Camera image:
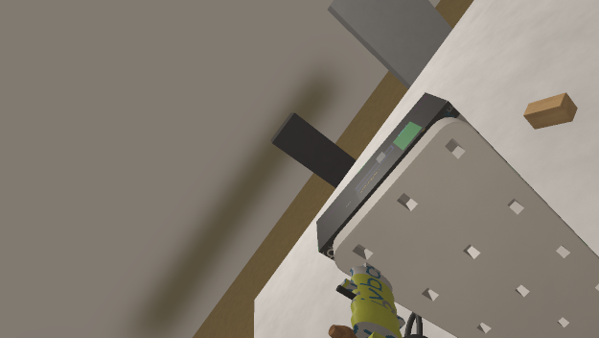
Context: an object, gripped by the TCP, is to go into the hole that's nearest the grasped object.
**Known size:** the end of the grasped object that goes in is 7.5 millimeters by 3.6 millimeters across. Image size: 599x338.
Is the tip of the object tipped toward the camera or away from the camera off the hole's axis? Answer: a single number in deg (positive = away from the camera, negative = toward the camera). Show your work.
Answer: Tip at [370, 269]
30 mm back along its center line: [376, 323]
If it were straight, that would be at [386, 324]
The difference has a component of 3.9 px toward the camera
At about 2.36 px/mm, that's 3.9 / 2.36 = 1.7 mm
Its back end leans asin(1.7 / 30) = 3° that way, so its tip points away from the camera
So: +3

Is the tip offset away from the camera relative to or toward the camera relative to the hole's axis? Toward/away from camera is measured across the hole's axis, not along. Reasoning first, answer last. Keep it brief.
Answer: Tip at [370, 269], hole at [362, 252]
Gap along the axis ≈ 11.4 mm
Pushed straight in, it lands at [365, 253]
Its miss has a component of 2.5 px away from the camera
Scale that way ≈ 1.98 px/mm
Offset = 2.5 / 1.98 = 1.3 mm
So: away

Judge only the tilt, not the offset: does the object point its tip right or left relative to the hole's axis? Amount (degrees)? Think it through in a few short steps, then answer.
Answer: Tip at [370, 269]
30 mm back along its center line: [376, 323]
If it were straight, that would be at [386, 324]
The difference has a component of 9.1 px left
At about 3.22 px/mm, that's 9.1 / 3.22 = 2.8 mm
Its back end leans asin(2.8 / 30) = 5° that way, so its tip points right
So: right, 5°
